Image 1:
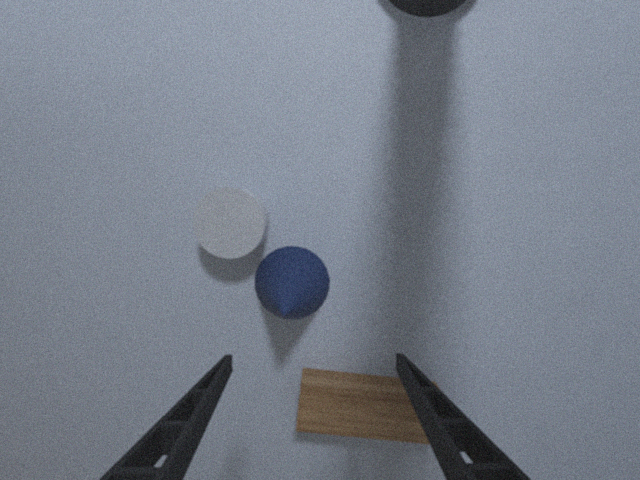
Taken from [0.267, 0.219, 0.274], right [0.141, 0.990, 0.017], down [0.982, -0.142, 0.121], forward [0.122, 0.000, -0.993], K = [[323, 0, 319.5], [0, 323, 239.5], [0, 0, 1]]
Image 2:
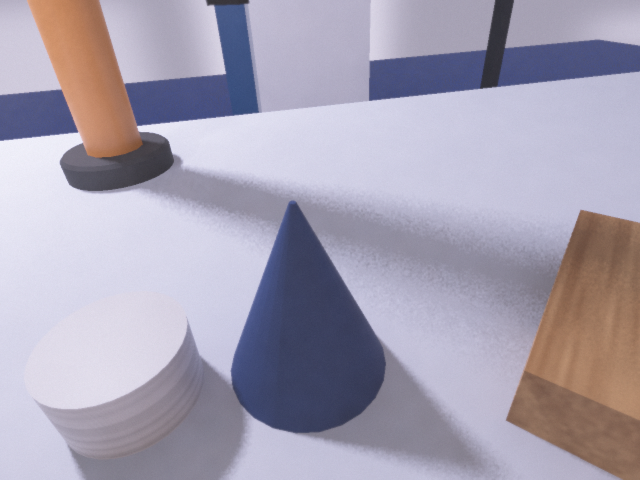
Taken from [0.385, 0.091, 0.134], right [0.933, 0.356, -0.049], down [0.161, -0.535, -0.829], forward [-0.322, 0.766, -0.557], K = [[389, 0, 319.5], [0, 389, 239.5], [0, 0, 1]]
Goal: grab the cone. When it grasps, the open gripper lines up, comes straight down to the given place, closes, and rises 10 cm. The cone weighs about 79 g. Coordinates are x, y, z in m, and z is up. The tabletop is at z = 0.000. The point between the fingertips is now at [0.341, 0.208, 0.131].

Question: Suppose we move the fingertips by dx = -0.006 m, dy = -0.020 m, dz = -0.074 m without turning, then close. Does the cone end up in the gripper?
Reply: Yes.

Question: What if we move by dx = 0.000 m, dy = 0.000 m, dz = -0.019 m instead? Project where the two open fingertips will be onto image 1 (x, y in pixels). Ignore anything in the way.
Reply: [241, 344] and [386, 343]

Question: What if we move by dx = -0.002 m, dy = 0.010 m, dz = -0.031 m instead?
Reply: [264, 328] and [399, 327]

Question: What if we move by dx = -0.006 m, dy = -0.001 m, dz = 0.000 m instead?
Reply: [228, 350] and [392, 348]

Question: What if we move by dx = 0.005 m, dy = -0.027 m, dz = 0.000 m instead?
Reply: [176, 381] and [339, 380]

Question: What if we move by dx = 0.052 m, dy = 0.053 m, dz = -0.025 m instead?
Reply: [353, 414] and [488, 413]

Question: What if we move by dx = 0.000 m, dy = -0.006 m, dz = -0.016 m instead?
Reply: [229, 348] and [377, 347]

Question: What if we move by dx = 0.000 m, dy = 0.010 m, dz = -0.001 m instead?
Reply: [254, 358] and [416, 357]
